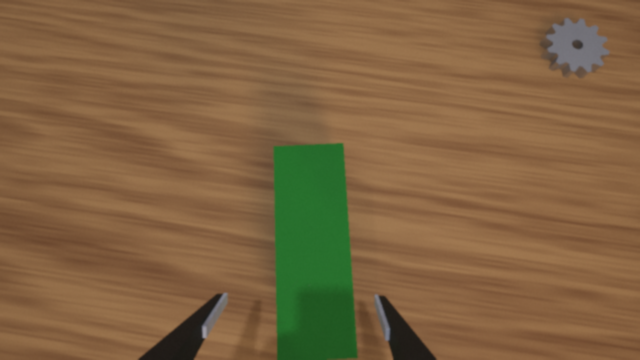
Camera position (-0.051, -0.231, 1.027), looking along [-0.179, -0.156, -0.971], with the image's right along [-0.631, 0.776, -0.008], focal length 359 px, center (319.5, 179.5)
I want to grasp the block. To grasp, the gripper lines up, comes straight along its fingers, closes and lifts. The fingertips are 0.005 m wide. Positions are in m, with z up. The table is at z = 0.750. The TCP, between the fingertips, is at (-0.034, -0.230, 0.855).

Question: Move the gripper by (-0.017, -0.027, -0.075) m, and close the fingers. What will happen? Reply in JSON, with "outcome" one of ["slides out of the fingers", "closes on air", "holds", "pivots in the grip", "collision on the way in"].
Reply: {"outcome": "collision on the way in"}

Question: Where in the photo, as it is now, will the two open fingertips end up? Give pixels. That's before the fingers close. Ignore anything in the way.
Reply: (243, 241) and (342, 243)

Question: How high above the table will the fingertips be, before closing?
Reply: 0.030 m
